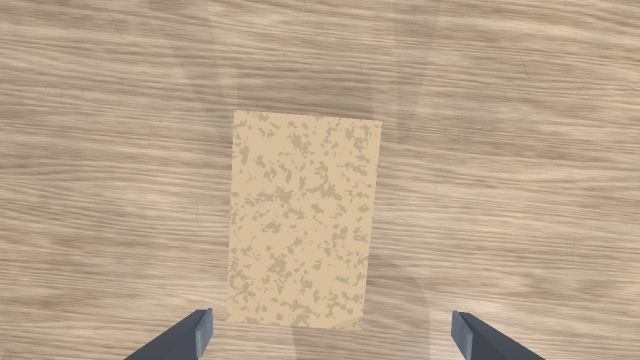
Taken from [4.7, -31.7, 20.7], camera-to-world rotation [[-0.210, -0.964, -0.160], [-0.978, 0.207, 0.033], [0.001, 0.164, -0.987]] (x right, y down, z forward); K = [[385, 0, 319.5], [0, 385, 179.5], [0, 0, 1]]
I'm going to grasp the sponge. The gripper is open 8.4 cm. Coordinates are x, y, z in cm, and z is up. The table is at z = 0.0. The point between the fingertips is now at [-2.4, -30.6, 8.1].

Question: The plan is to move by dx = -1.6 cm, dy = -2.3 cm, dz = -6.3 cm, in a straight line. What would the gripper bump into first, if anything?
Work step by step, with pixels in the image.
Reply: Path of the gripper's tip: [332, 321] to [377, 276]
Height above the table: 8.1 cm to 1.7 cm
After 5.7 cm, a finger hits the sponge at [283, 290].
Answer: The sponge
